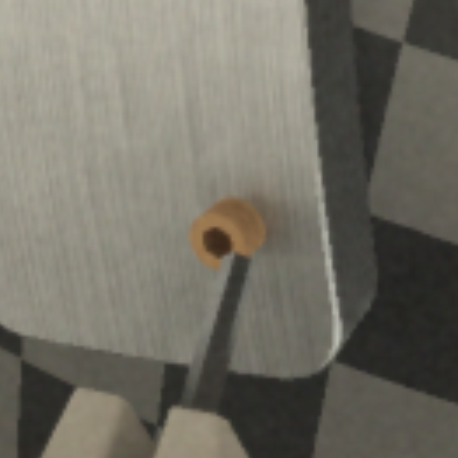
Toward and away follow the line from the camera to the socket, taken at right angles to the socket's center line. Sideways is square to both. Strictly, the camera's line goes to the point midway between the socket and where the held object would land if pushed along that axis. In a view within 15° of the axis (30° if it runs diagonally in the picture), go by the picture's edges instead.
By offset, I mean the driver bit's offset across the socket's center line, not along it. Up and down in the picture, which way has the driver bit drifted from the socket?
Down
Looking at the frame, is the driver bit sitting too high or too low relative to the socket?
Too low
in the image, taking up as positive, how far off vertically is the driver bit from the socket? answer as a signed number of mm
-3 mm
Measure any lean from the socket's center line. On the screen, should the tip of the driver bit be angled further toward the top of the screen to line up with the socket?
No
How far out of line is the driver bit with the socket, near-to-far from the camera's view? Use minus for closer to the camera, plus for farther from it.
-2 mm
